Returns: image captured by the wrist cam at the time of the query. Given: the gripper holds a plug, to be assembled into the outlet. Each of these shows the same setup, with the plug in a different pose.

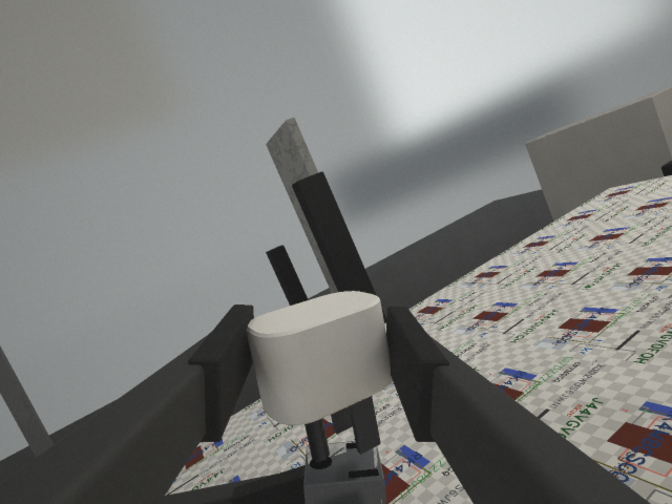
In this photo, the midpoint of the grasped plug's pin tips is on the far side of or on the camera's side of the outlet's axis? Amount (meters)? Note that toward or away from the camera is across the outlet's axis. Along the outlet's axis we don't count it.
Camera's side, 0.0020 m

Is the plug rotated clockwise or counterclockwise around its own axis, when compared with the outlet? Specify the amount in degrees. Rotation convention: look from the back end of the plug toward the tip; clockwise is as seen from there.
Counterclockwise, 27°

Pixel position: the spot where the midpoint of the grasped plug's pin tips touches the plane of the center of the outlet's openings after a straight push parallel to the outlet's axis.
(342, 465)

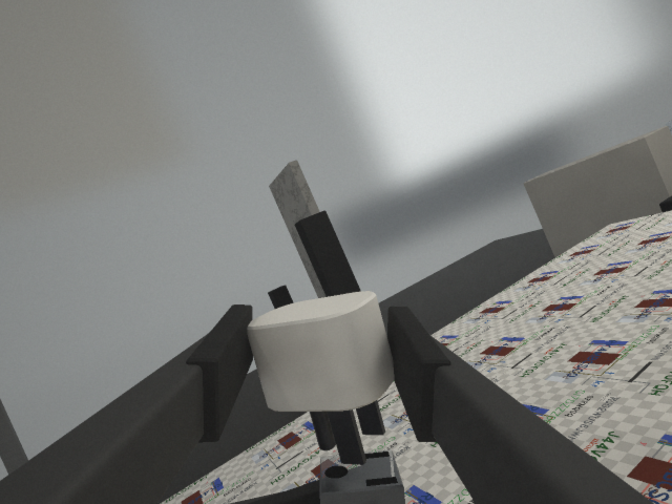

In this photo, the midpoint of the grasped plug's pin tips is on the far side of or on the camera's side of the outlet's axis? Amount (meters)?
0.0000 m

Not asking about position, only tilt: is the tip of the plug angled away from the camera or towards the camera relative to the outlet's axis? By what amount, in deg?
Away, 2°

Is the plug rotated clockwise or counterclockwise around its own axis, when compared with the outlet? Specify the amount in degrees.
Clockwise, 30°

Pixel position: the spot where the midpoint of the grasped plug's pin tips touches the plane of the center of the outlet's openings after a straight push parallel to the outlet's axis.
(349, 470)

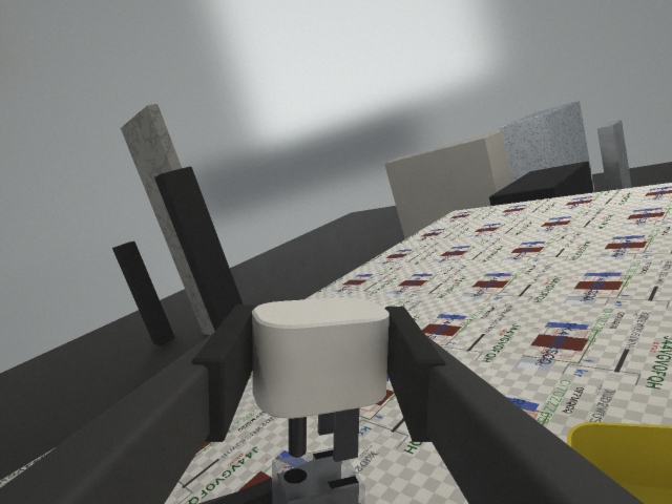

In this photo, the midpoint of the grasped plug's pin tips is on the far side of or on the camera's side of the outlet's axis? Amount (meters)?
Camera's side, 0.0001 m

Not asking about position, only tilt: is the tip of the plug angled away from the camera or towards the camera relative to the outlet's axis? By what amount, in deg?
0°

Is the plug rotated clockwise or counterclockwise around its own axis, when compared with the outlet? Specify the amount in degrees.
0°

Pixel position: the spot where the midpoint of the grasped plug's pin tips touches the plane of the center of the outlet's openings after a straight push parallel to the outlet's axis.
(318, 471)

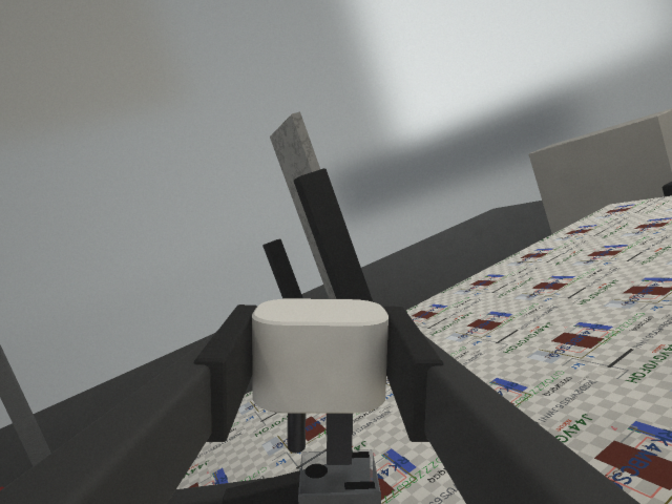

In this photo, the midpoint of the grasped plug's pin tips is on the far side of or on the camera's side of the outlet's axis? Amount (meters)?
Far side, 0.0002 m

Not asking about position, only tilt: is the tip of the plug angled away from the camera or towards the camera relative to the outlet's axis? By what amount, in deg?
0°

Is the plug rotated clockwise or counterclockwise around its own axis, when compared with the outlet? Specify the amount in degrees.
0°

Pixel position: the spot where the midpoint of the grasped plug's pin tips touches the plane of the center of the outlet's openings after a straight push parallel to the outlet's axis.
(319, 470)

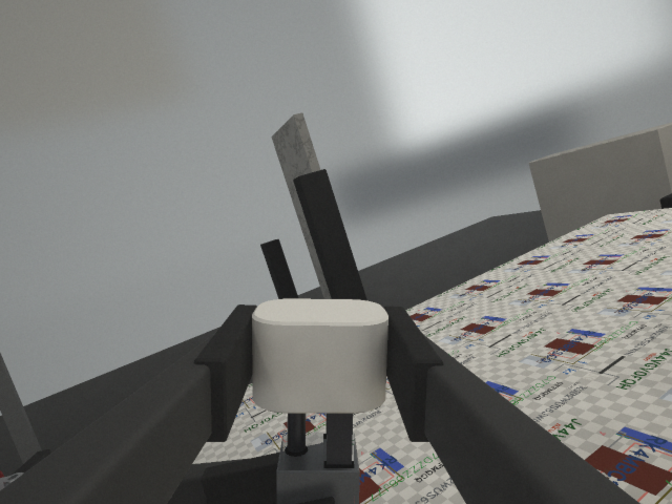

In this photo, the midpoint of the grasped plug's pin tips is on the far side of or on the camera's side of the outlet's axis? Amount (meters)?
0.0000 m

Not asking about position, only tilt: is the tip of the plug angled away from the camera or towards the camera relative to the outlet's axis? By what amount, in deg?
0°

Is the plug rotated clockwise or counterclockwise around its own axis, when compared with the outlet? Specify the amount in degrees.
0°

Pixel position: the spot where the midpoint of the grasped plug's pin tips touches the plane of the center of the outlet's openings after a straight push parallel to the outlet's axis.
(318, 449)

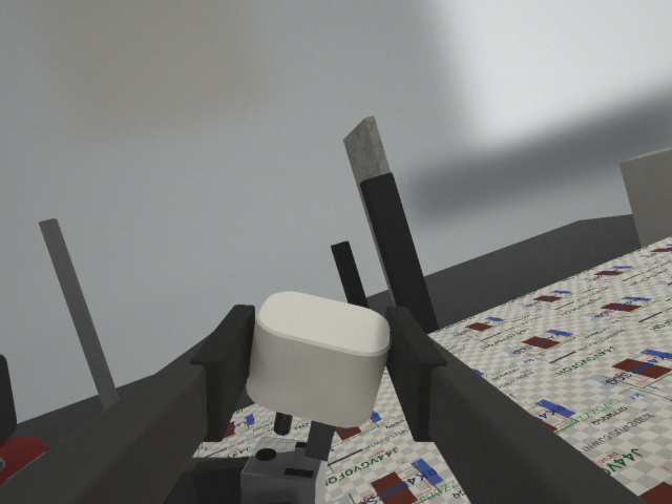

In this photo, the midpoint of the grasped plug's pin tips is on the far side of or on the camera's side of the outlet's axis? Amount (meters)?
Camera's side, 0.0011 m

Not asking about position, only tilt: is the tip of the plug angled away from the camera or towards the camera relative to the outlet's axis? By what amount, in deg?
Away, 14°

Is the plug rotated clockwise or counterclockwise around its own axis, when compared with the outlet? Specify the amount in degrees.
Counterclockwise, 2°

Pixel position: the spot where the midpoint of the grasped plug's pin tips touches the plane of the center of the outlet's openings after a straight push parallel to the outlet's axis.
(301, 458)

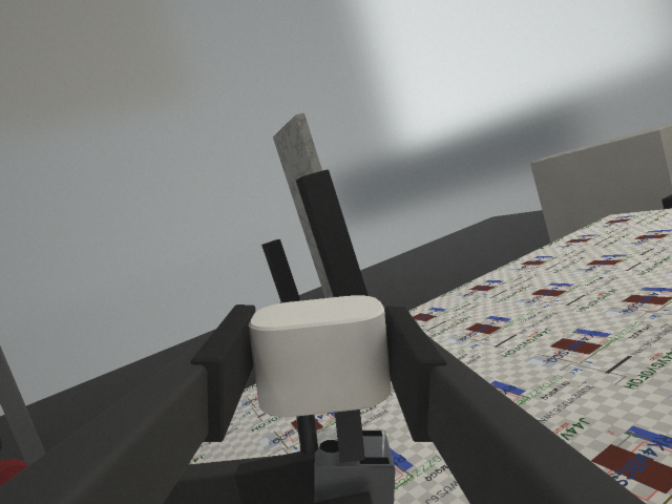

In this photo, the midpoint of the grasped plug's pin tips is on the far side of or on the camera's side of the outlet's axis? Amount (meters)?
Camera's side, 0.0029 m

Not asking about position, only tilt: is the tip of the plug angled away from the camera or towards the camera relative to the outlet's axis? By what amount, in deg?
Away, 1°

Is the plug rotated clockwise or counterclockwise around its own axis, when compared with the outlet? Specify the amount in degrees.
0°

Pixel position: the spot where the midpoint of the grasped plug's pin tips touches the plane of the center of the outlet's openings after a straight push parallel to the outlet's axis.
(331, 451)

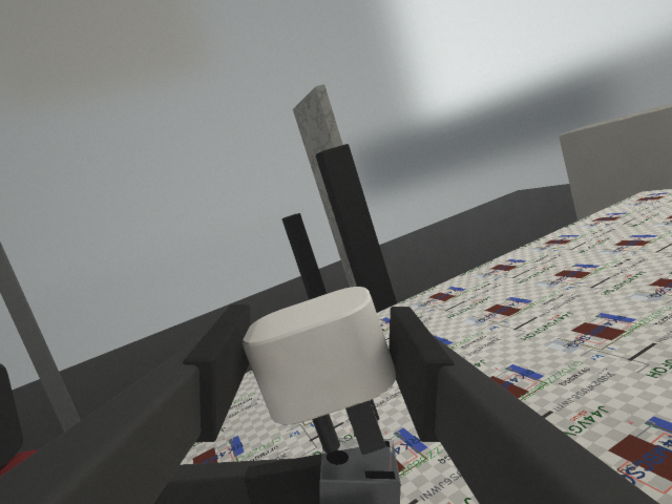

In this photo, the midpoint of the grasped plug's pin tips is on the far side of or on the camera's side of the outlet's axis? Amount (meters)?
Camera's side, 0.0009 m

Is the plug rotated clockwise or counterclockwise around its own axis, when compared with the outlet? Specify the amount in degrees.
Counterclockwise, 3°

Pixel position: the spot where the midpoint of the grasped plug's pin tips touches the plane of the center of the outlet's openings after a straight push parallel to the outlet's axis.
(352, 459)
